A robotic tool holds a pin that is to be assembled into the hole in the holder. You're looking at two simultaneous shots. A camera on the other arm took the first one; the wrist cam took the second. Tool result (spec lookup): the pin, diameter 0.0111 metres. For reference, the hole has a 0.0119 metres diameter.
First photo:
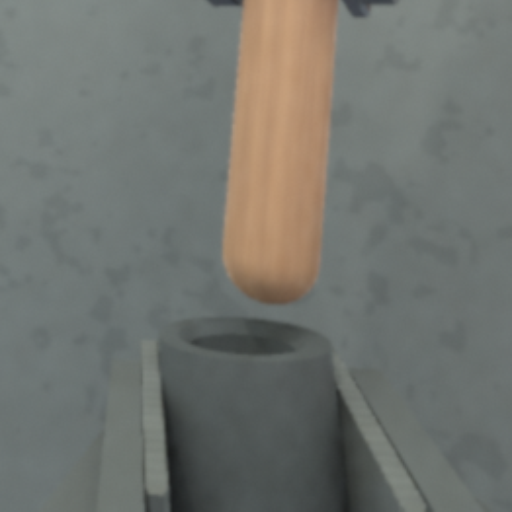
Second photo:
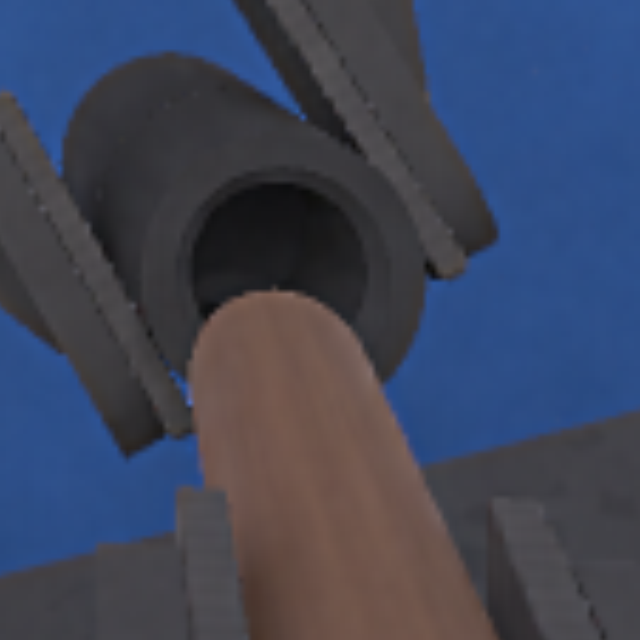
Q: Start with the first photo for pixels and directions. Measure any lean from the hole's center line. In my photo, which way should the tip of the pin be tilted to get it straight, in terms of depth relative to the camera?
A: Toward the camera
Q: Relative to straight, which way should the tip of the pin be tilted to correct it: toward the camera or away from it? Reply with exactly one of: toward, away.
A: toward
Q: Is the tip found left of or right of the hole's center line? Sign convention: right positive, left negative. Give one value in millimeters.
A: 3.1
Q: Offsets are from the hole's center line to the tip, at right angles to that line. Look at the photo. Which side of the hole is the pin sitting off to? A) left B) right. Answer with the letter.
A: B
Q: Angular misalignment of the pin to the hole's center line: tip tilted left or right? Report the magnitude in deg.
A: 9° left
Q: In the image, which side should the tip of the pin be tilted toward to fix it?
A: Right
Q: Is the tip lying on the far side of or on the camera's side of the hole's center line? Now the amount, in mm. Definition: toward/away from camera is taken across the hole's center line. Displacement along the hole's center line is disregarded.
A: 3.2 mm to the far side
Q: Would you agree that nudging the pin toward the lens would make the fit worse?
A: No
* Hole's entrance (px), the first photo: (241, 336)
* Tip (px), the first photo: (266, 302)
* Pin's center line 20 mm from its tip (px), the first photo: (279, 135)
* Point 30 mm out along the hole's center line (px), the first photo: (223, 80)
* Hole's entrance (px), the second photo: (283, 277)
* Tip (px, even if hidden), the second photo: (271, 356)
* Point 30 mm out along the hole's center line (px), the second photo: (441, 436)
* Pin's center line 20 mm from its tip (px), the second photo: (308, 477)
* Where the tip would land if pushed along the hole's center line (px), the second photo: (258, 341)
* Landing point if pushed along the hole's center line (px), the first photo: (268, 331)
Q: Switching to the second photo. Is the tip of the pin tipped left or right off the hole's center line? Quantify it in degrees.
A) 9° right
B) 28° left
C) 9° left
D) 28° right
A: A
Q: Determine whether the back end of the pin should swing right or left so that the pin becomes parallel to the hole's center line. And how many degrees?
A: 9° right
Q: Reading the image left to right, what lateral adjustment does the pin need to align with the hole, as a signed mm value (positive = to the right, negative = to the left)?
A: +1.7 mm
